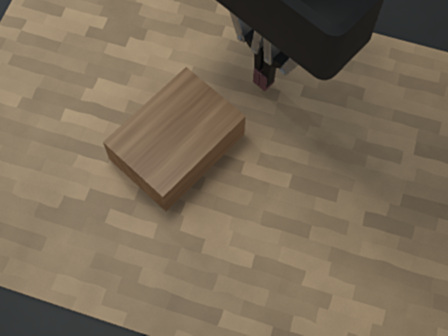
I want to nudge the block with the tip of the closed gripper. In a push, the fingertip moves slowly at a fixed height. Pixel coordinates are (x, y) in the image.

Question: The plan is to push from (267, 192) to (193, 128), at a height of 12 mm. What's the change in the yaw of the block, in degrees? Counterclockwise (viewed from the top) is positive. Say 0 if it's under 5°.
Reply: 24
